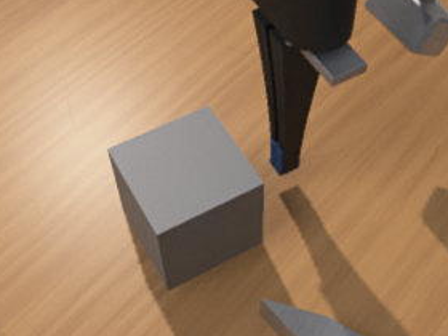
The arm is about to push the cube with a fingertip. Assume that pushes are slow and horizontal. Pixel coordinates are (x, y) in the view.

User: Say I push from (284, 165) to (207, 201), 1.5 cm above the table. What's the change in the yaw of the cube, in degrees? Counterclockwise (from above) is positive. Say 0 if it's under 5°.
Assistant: 0

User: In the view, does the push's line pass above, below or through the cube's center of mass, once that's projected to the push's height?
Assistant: Through it

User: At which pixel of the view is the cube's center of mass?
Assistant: (188, 197)
